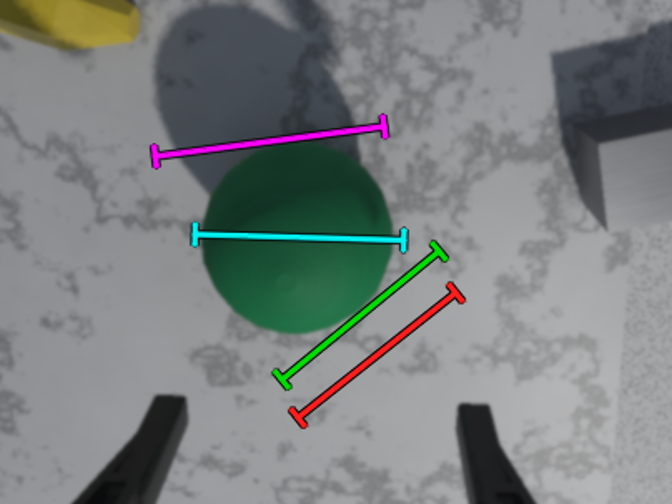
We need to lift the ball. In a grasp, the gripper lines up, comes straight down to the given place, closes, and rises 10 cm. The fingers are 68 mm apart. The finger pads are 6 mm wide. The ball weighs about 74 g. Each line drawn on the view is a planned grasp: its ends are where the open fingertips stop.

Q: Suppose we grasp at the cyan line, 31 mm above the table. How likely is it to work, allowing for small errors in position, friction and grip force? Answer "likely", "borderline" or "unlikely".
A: likely
